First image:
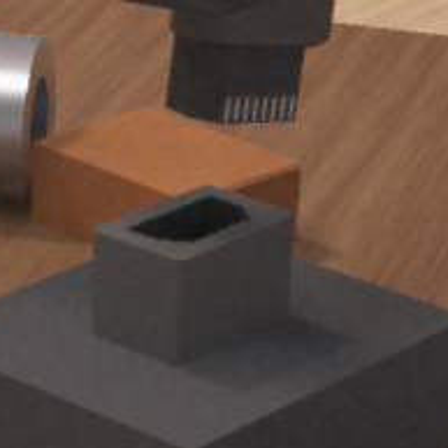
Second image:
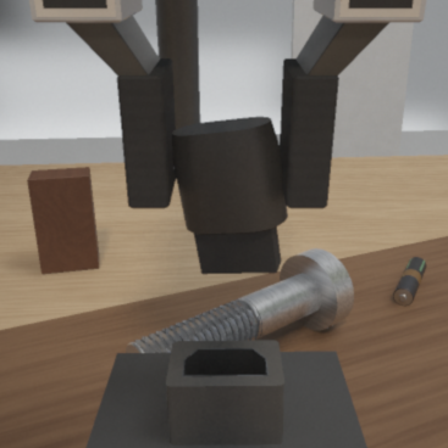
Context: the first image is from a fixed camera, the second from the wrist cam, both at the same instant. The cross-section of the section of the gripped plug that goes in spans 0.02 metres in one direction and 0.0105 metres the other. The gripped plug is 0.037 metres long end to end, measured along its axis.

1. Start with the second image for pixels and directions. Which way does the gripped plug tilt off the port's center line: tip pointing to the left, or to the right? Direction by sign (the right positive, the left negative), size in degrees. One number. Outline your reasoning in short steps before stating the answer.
Tip at x=243, y=264
30 mm back along its center line: x=225, y=153
If it were straight, that would be at x=243, y=152
The difference has a component of 18.0 px to the left
At about 4.15 px/mm, that's 18.0 / 4.15 = 4.3 mm
Its top leans asin(4.3 / 30) = 8° that way, so its tip points to the right
Final answer: 8
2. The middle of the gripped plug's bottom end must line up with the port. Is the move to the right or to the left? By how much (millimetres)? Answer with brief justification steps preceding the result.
Tip at x=243, y=264, port at x=225, y=361
Gap along the axis ≈ 22.0 mm
Pushed straight in, it lands at x=243, y=336
Its miss has a component of 18.2 px to the right
Scale that way ≈ 3.75 px/mm
Offset = 18.2 / 3.75 = 4.9 mm
Final answer: Left, 4.9 mm
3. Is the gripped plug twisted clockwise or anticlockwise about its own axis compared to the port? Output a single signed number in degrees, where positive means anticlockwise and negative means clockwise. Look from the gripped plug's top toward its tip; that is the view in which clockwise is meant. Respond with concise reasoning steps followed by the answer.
Across its tip, its midline runs from x=207, y=265 to x=280, y=263
Matched to the port, that would run from x=205, y=270 to x=281, y=259
So it's rolled about 15° clockwise
Final answer: -15
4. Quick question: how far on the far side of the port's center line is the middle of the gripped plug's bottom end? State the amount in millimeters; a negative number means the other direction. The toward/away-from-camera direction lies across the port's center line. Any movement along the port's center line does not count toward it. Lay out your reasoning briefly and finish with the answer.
The second image: tip at x=243, y=264, port at x=225, y=361
The first image: tip at x=237, y=114, port at x=194, y=221
Let g be the gap along the axis, d the offset away from the second image's camera, and s the offset to the right in the second image
s ≈ 4.8 mm
In the second image it looks 24.6 mm out along the axis: 0.81 g + 0.58 d - 0.01 s = 24.6
In the first image it looks 16.4 mm out along the axis: 0.93 g - 0.24 d - 0.28 s = 16.4
Solving: g = 22.1 mm, d = 11.7 mm
Final answer: 11.7
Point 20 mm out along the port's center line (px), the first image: x=200, y=101
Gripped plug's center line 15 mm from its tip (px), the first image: x=251, y=16
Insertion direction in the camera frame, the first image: [-0.01, 0.87, 0.49]
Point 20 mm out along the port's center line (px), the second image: x=224, y=293
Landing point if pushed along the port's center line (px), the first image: x=230, y=249
